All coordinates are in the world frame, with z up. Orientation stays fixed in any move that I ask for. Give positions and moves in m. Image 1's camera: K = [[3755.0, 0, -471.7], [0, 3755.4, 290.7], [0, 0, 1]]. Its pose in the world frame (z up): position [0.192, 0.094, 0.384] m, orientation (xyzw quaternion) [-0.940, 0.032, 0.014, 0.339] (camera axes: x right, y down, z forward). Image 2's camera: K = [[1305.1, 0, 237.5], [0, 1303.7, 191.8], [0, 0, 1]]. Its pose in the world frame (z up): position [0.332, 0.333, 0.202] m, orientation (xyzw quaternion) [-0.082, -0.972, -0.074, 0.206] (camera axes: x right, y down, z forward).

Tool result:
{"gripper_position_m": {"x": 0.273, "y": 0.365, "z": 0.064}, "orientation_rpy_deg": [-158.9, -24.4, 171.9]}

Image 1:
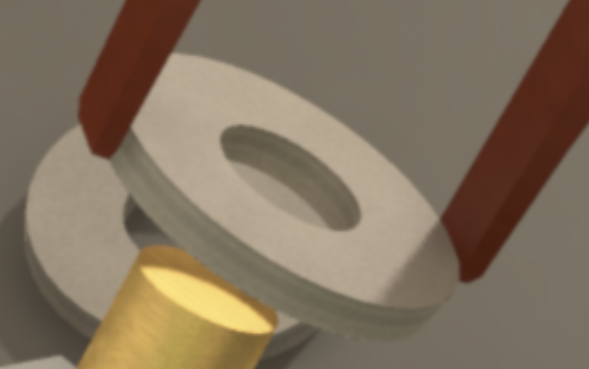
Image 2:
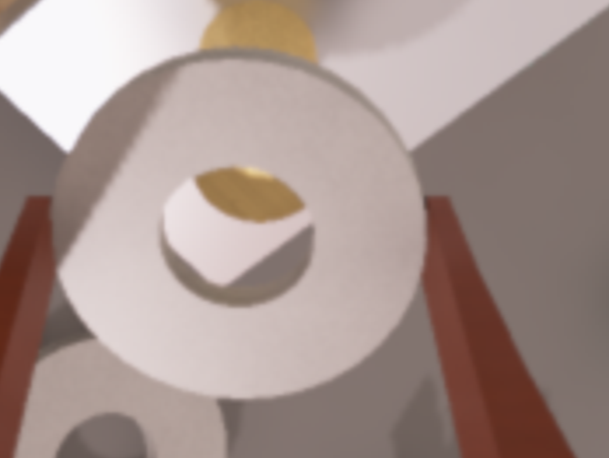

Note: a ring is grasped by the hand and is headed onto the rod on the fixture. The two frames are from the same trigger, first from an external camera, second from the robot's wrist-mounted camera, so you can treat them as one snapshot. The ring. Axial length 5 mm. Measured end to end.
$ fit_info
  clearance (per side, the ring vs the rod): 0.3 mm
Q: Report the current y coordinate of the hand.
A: 0.365
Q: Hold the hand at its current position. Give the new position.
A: {"x": 0.273, "y": 0.365, "z": 0.064}
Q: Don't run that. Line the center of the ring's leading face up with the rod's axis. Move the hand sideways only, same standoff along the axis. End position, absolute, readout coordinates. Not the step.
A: {"x": 0.271, "y": 0.364, "z": 0.066}
